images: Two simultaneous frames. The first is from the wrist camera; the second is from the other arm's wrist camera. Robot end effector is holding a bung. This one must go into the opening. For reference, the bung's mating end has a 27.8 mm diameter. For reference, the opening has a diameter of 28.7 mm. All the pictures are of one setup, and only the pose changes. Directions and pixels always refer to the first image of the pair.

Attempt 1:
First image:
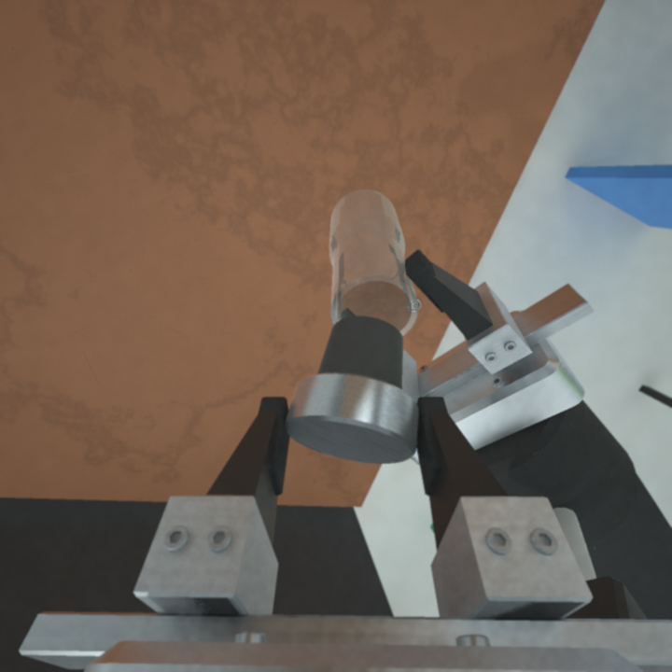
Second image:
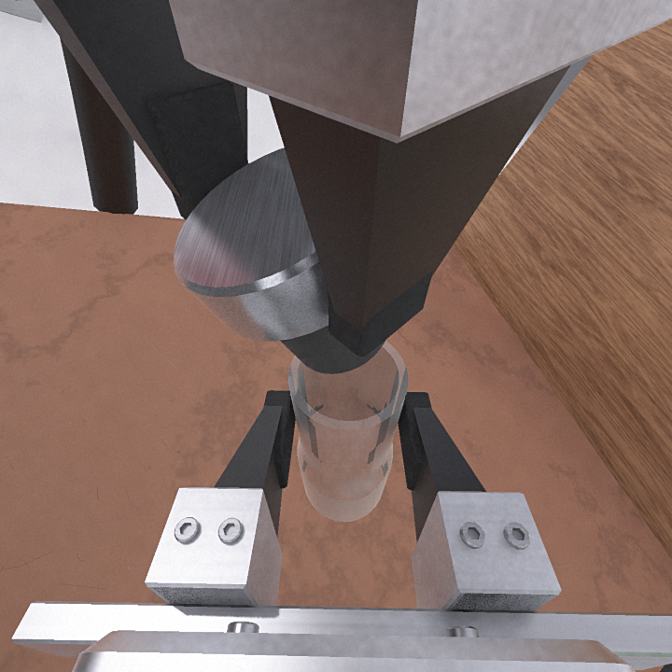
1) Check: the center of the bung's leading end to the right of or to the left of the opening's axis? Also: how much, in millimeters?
3.7 mm left
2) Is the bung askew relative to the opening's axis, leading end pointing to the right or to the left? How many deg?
13° right
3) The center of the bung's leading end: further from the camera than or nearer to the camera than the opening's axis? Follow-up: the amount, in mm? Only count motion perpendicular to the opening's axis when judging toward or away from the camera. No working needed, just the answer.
1.1 mm nearer
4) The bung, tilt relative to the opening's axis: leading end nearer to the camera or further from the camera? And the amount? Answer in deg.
16° nearer
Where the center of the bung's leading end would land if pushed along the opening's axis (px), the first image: (364, 311)

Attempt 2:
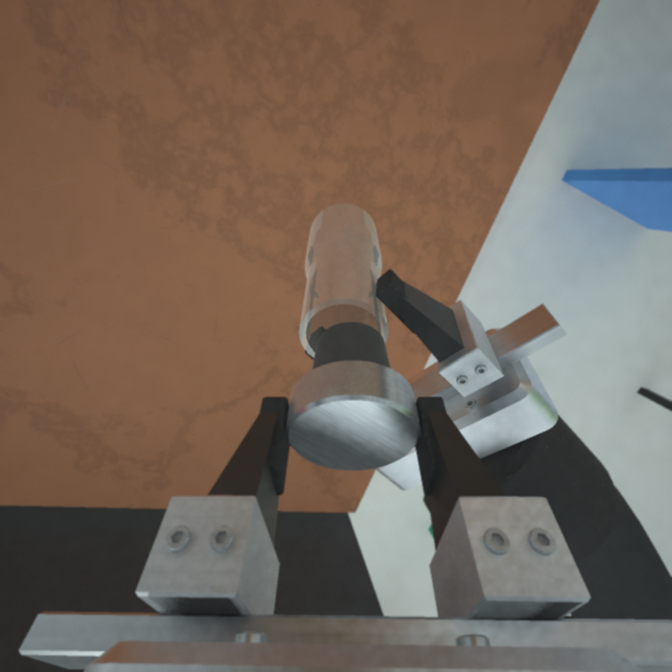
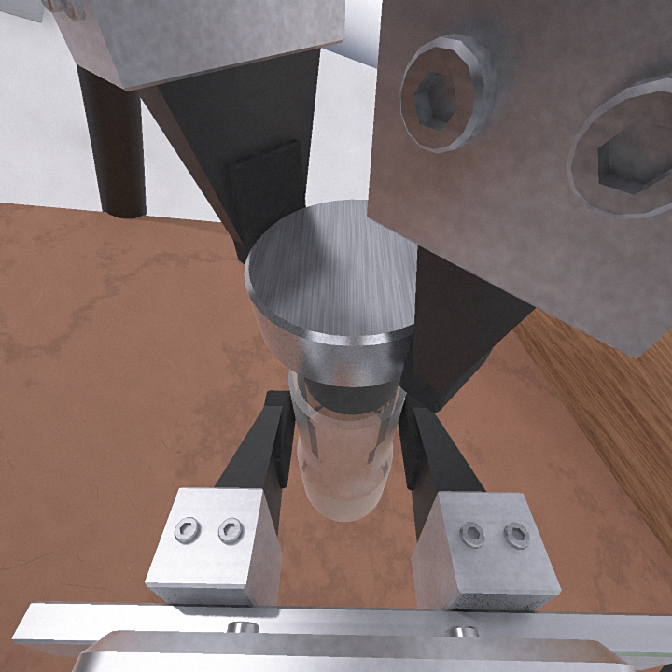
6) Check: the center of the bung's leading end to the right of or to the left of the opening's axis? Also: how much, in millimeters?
2.6 mm right
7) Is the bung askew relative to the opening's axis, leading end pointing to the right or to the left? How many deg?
0°
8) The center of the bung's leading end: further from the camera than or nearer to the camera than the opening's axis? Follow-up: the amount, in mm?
1.4 mm further
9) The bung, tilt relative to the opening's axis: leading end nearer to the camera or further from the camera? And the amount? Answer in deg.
2° nearer
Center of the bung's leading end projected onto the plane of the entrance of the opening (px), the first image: (350, 337)

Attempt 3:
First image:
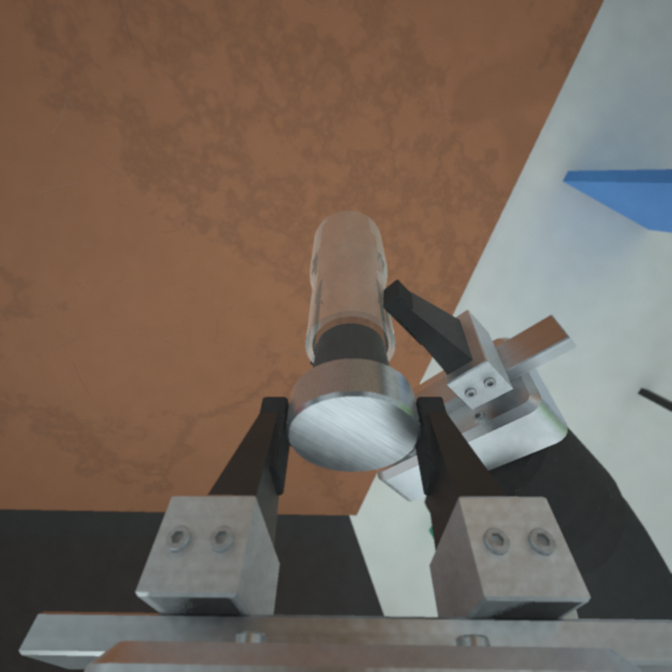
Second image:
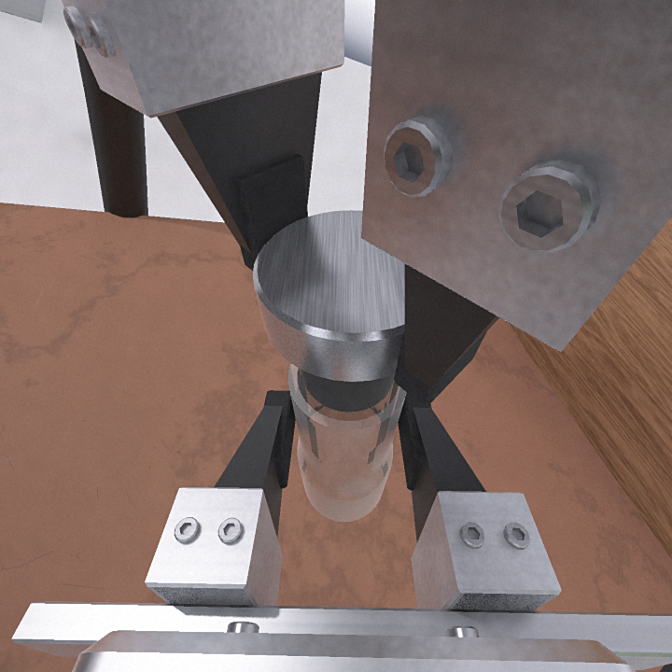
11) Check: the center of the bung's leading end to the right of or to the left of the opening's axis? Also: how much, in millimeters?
0.0 mm
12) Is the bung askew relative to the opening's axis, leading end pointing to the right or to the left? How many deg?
0°
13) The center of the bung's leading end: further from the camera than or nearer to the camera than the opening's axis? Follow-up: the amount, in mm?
0.0 mm
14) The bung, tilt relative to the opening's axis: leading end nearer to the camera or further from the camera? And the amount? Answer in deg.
0°
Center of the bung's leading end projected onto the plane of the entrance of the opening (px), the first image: (350, 347)
